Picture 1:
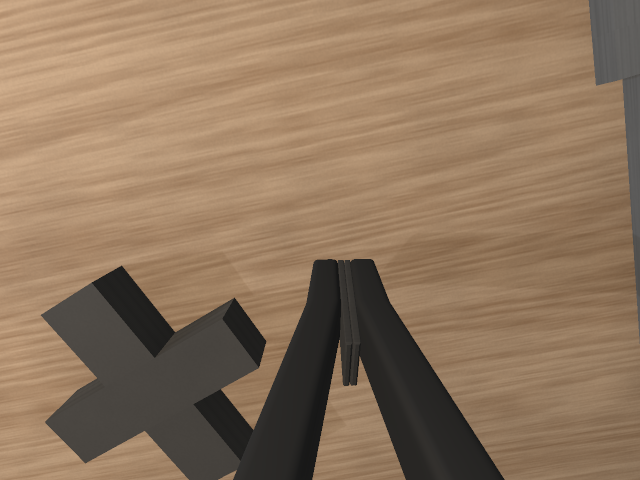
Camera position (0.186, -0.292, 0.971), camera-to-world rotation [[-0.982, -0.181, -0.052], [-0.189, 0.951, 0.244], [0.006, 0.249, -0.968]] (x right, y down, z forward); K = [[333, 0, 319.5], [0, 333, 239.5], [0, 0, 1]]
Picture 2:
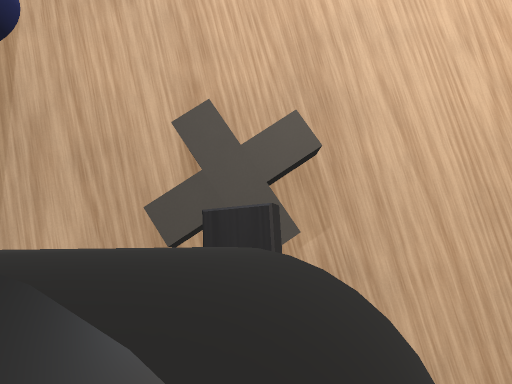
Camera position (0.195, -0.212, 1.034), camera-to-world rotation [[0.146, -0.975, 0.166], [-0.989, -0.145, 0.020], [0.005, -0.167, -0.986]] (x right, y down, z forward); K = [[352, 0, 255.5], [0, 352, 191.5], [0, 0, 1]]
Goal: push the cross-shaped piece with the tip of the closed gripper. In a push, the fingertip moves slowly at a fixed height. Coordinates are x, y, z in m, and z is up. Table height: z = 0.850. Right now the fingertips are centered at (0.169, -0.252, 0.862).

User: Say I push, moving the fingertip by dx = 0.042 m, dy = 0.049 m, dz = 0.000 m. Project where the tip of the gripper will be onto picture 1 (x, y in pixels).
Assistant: (206, 379)

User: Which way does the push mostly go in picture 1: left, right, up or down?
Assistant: left

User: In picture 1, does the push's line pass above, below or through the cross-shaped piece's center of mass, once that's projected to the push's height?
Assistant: Below it

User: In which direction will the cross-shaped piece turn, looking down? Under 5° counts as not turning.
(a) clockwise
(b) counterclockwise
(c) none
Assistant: a
